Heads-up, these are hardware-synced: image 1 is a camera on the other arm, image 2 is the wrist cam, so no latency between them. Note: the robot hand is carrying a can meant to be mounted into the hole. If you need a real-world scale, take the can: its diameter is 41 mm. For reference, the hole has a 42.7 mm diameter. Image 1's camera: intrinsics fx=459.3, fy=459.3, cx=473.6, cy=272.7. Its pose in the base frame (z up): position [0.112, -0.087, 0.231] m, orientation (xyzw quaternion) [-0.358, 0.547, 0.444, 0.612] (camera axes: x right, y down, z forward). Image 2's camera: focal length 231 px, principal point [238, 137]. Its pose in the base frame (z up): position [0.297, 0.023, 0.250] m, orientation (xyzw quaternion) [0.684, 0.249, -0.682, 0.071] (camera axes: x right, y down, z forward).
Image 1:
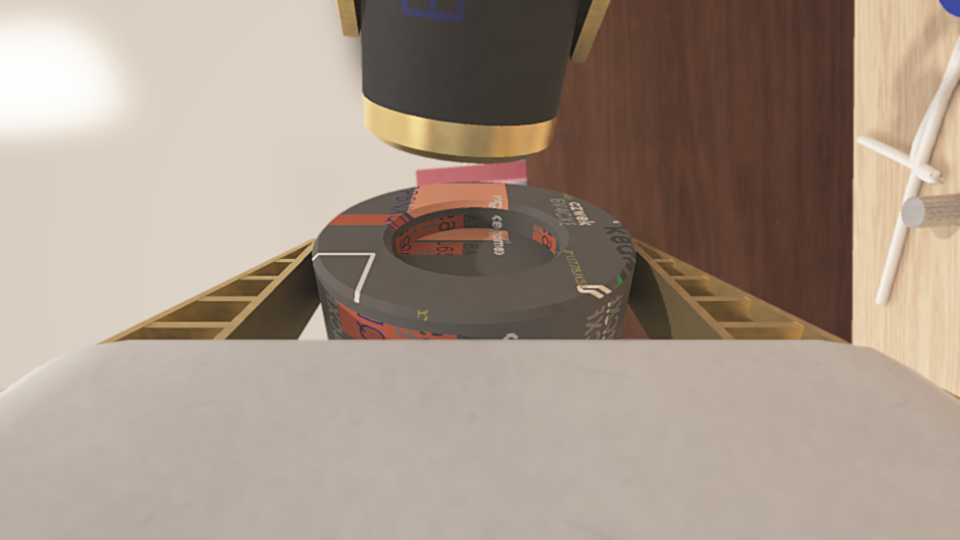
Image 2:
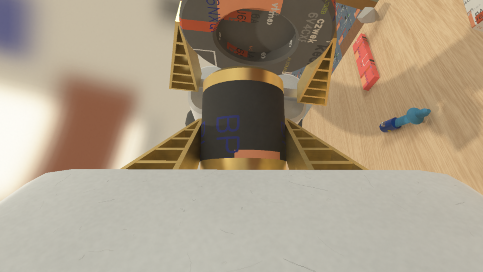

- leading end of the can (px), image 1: [458, 134]
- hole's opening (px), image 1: [475, 231]
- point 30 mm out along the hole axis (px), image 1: [476, 105]
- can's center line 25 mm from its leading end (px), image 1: [469, 5]
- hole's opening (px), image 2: [255, 41]
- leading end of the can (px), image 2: [243, 83]
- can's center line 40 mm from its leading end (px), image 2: [243, 160]
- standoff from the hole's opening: 24.1 mm
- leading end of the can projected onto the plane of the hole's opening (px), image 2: [247, 43]
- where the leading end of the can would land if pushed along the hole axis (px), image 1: [460, 234]
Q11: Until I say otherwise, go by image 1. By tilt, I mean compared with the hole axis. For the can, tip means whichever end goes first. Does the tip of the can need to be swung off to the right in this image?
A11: Yes.
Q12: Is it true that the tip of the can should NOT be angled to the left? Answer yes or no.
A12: yes
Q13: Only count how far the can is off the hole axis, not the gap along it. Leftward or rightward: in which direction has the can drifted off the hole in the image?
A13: Leftward
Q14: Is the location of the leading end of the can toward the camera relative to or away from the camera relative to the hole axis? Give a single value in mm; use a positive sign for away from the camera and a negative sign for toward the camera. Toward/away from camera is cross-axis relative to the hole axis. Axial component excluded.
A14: -1.7
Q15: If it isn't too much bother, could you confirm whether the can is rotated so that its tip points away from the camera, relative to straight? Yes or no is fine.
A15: Yes
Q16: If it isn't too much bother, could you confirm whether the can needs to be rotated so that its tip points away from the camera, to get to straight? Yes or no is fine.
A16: No
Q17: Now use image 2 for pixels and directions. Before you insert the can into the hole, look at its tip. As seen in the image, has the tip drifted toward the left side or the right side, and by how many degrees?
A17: The left side, 6 degrees
